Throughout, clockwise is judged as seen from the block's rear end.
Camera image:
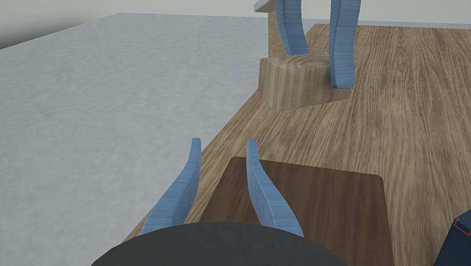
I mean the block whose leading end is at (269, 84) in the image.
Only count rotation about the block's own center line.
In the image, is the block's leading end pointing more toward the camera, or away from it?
toward

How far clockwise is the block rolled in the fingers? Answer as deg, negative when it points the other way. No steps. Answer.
-28
